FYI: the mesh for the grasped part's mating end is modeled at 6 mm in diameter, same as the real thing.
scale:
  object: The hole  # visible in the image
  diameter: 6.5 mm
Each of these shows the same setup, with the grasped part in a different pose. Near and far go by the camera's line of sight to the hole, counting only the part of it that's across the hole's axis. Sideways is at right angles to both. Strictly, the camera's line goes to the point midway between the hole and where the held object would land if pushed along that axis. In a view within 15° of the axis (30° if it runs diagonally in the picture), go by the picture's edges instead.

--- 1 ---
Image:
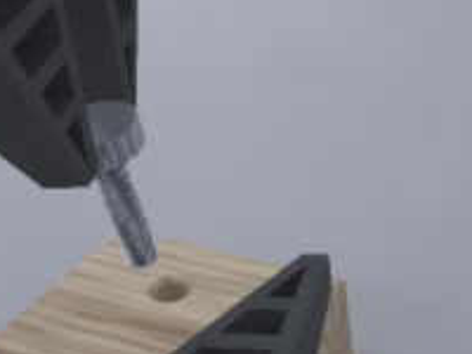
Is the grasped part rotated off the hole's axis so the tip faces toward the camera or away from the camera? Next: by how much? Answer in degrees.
Away, 3.9°

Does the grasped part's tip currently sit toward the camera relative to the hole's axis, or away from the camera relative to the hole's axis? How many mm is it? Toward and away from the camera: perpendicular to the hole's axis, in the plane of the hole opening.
Away, 2.9 mm

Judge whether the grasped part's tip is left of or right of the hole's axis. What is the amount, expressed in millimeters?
Left, 3.7 mm

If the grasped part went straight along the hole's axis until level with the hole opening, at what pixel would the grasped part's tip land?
[148, 284]

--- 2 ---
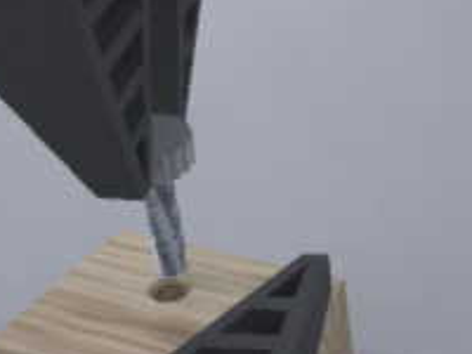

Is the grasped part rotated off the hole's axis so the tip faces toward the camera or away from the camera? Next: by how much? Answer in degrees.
Away, 6.8°

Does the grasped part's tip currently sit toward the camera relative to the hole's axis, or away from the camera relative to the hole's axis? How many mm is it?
Away, 2.0 mm

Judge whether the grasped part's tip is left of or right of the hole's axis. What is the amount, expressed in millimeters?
Right, 1.0 mm

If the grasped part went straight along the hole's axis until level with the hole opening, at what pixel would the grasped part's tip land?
[175, 281]

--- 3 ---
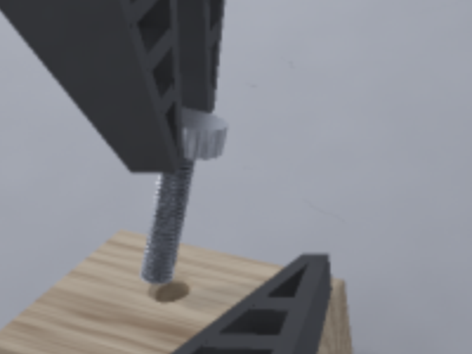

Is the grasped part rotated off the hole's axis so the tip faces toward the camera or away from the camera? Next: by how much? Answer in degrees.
Toward, 9.8°

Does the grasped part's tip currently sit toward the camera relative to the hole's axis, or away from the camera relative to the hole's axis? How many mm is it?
Toward, 2.7 mm

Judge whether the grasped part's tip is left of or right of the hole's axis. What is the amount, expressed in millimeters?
Left, 2.2 mm

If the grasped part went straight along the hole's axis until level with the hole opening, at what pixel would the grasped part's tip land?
[160, 299]

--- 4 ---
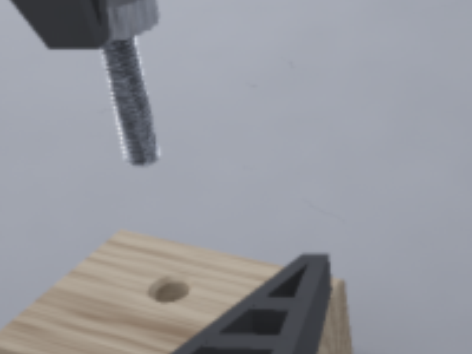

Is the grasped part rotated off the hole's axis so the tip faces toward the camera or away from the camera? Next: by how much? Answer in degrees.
0.0°

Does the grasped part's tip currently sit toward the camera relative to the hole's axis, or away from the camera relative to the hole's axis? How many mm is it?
0.0 mm

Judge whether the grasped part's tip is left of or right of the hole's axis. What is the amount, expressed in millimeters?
0.0 mm

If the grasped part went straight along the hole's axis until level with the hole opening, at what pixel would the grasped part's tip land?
[170, 288]

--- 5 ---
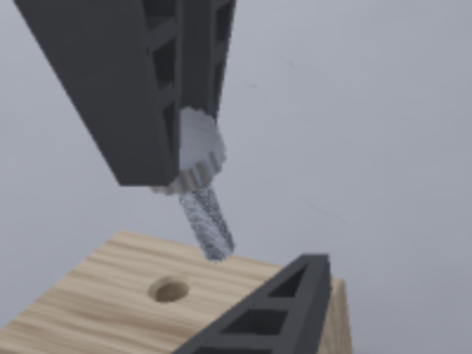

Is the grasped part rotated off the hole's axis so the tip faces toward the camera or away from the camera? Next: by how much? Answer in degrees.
Away, 17.6°

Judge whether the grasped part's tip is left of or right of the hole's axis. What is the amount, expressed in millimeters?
Right, 9.7 mm

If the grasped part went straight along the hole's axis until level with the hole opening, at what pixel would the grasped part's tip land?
[225, 287]

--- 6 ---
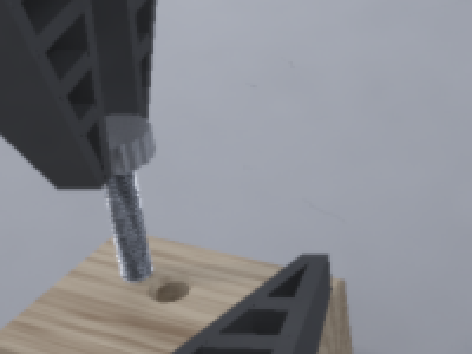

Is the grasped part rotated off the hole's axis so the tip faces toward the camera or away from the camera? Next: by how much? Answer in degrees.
Toward, 2.0°

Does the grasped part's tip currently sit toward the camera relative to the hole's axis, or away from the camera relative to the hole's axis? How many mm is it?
Away, 6.8 mm

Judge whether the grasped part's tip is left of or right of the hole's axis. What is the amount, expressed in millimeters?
Left, 5.2 mm

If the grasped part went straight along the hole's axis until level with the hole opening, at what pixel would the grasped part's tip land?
[137, 275]

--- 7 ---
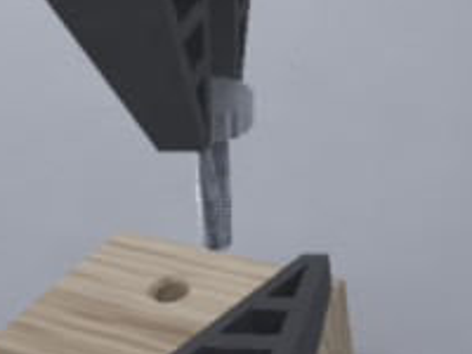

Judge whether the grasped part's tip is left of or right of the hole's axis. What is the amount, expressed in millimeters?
Right, 9.4 mm

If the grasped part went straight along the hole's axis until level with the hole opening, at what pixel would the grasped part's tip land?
[223, 283]

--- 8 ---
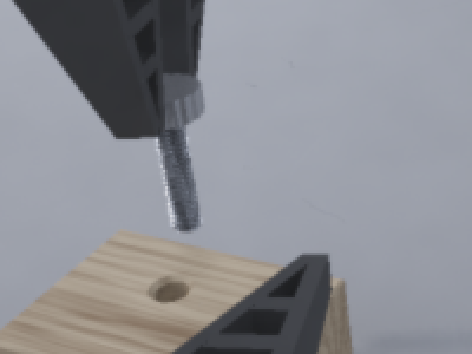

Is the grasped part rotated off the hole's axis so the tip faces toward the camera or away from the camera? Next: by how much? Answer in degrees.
Toward, 1.9°

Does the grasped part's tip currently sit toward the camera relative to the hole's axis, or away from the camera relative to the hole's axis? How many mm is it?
Away, 16.7 mm

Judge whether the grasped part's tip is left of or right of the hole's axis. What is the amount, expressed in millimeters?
Right, 5.3 mm

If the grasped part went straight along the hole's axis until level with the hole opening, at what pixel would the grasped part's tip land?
[188, 234]
